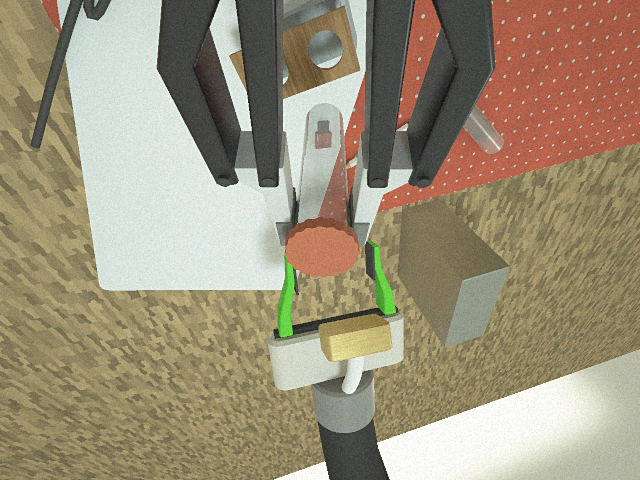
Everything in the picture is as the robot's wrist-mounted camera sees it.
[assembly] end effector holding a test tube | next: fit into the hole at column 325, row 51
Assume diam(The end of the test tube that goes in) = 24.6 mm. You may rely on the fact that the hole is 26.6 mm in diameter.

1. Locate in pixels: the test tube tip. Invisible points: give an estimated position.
(324, 121)

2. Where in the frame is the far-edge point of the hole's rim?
(325, 70)

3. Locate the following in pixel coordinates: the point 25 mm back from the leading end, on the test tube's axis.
(323, 140)

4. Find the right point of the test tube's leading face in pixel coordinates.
(341, 121)

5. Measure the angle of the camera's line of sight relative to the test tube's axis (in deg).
26

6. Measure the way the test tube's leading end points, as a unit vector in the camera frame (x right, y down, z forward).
[0.03, -0.72, 0.69]

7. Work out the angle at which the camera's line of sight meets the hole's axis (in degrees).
16

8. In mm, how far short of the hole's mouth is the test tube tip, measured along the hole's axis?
66.6 mm

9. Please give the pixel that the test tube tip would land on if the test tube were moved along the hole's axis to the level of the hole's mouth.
(325, 82)

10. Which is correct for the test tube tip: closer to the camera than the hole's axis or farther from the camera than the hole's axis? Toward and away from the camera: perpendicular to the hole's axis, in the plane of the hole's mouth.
Farther
